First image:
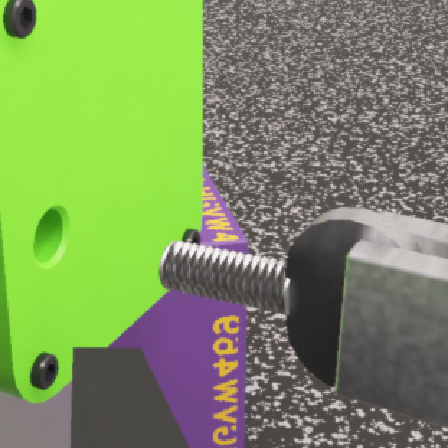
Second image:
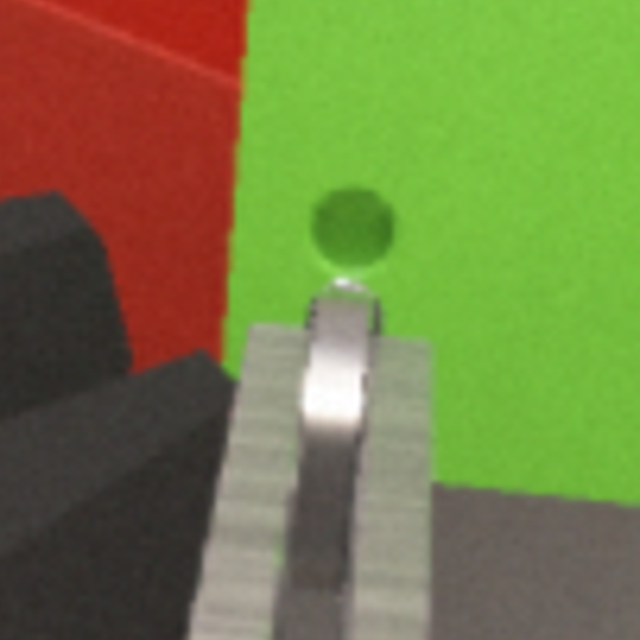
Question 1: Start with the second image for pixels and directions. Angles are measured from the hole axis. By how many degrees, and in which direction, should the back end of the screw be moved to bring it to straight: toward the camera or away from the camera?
2°, away from the camera
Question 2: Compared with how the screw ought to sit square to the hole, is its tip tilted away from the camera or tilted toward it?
Away from the camera
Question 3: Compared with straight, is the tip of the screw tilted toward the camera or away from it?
The tip is tilted 2° away from the camera.
